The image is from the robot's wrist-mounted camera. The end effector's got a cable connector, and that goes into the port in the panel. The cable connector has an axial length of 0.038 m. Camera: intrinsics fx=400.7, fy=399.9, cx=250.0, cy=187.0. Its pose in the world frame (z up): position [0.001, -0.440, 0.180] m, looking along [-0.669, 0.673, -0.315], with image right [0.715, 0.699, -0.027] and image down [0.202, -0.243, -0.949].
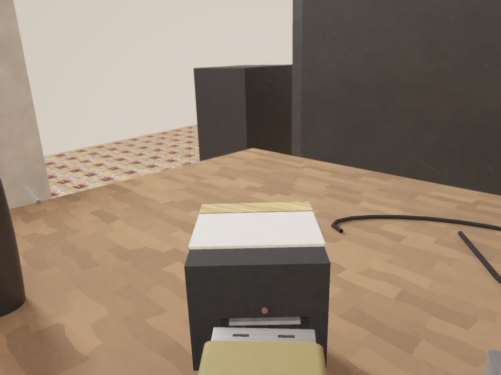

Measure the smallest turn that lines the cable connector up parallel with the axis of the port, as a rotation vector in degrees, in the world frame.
[-5, -5, 4]

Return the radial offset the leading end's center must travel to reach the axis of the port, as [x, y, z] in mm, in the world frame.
[0.4, 0.4, -6.1]

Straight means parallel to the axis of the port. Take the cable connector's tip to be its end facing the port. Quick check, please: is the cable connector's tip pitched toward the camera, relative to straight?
Yes

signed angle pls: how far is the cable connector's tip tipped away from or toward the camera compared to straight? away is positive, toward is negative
-7°

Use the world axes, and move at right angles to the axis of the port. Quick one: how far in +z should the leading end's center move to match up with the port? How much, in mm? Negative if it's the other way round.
-6.1

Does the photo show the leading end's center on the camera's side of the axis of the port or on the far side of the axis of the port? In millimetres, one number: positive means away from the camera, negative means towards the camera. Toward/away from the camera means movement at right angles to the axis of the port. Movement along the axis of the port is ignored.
-6.1
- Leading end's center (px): (263, 333)
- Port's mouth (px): (264, 324)
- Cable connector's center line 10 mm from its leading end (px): (262, 362)
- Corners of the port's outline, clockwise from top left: (218, 318), (311, 316), (310, 330), (219, 332)
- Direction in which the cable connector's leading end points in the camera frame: [0.06, -0.42, 0.90]
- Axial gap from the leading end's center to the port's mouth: 12.1 mm
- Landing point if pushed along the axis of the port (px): (262, 308)
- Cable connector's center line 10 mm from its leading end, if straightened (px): (265, 358)
